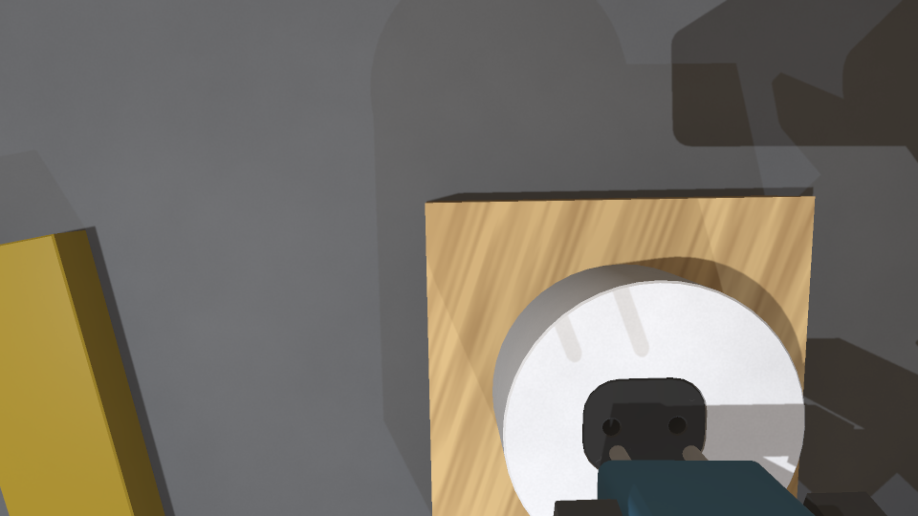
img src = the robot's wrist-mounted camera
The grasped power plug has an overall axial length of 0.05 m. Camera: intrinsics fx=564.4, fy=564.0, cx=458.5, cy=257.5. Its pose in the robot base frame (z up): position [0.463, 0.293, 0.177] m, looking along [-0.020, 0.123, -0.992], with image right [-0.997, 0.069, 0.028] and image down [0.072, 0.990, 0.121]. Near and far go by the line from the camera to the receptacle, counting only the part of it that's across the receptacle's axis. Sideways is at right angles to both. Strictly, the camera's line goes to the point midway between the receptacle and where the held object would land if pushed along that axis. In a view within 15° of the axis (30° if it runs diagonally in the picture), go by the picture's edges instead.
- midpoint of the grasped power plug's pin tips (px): [653, 452]
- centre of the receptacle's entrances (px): [644, 426]
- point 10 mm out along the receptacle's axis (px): [658, 442]
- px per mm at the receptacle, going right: 3.5
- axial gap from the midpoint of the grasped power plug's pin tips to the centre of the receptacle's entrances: 0.0134 m
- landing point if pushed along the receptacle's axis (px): [636, 430]
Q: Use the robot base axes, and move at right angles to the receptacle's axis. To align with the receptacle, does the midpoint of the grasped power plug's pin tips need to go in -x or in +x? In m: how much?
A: 0.0025 m -x
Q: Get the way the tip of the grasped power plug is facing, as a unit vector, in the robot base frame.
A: [-0.04, 0.00, -1.00]
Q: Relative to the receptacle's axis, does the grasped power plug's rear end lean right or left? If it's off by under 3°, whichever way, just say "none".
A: none
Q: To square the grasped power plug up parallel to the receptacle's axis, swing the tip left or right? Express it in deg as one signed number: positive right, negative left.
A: -2
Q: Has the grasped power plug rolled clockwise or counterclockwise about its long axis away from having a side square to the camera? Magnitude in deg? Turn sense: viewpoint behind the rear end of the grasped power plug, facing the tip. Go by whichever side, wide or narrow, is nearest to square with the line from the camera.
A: 36° clockwise
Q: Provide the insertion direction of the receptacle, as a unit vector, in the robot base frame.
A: [0.00, 0.00, -1.00]
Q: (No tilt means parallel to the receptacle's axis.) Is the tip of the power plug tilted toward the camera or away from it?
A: away
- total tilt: 2°
